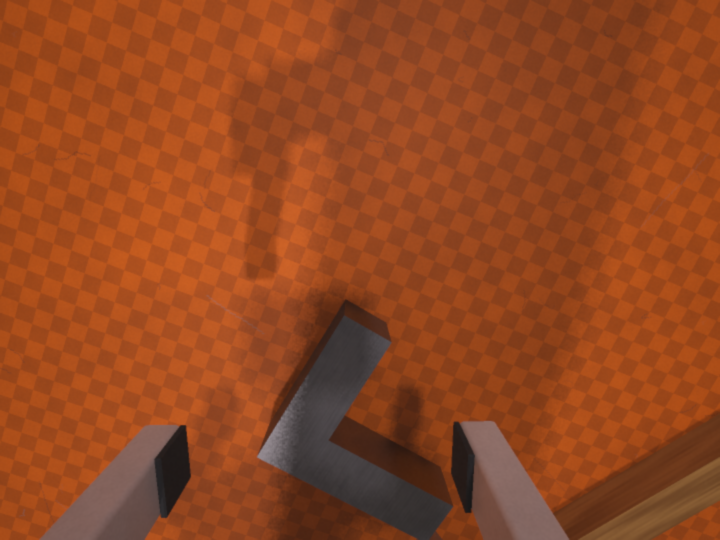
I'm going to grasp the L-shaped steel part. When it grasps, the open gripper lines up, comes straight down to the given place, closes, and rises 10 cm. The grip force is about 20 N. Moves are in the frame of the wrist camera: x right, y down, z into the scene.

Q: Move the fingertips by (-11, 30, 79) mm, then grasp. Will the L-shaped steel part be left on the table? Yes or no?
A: No
